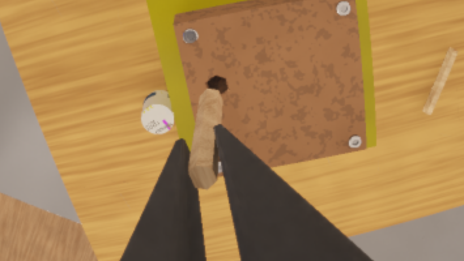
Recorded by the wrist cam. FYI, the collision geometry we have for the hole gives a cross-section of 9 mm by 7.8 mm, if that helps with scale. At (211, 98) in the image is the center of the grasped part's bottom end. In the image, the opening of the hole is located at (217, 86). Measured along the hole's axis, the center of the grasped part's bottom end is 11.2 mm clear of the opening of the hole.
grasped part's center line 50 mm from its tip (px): (202, 173)
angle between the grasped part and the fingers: 9.0°
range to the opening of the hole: 19.6 cm
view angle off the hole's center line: 21.3°
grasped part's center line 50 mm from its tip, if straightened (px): (215, 166)
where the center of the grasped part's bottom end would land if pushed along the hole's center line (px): (210, 87)
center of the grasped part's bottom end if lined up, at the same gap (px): (218, 97)
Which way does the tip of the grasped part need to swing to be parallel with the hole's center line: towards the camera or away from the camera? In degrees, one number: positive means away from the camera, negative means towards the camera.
2.3
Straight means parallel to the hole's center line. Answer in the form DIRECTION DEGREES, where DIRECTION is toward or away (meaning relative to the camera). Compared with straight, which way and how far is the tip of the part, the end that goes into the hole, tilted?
toward 2.3
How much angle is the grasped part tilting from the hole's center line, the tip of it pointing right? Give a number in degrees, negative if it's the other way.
4.5
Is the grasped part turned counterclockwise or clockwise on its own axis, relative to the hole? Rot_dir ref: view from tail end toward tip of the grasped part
counterclockwise
